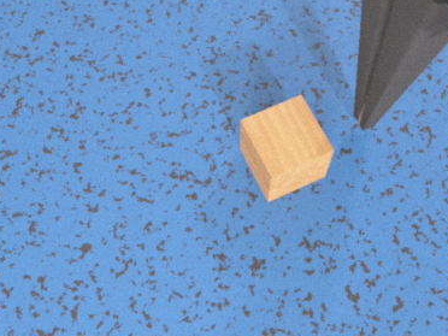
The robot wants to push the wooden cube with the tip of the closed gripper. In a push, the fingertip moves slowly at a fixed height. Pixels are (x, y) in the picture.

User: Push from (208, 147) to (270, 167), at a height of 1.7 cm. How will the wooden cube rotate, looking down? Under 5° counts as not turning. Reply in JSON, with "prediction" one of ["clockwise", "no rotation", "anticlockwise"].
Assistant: {"prediction": "anticlockwise"}
